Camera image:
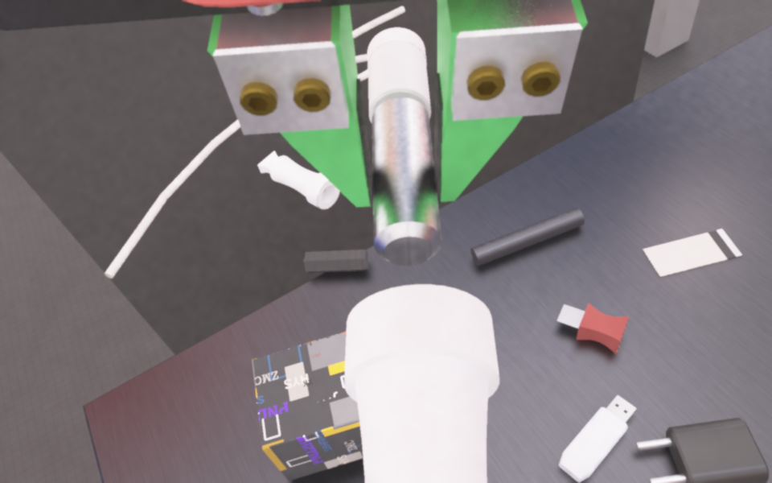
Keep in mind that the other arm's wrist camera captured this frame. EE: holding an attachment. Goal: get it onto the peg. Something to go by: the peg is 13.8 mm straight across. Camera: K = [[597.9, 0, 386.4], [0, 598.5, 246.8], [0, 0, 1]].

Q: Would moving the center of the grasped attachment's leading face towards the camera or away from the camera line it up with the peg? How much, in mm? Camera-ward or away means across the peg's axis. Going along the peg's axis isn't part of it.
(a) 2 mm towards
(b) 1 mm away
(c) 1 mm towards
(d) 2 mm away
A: d
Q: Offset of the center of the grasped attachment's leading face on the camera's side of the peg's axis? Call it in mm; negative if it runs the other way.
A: 2
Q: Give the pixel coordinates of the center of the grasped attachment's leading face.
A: (419, 324)
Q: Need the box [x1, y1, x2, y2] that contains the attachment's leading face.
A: [347, 283, 491, 357]
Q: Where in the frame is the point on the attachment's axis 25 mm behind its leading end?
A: (425, 466)
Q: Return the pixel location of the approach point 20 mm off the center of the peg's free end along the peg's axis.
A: (413, 340)
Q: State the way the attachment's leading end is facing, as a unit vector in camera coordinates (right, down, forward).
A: [0.00, -0.79, 0.61]
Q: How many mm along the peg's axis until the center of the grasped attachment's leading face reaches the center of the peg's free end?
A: 18 mm
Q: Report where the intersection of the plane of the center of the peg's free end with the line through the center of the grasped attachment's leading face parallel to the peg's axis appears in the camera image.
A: (413, 245)
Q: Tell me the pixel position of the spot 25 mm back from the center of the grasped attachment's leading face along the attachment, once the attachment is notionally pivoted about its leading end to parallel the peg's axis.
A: (428, 466)
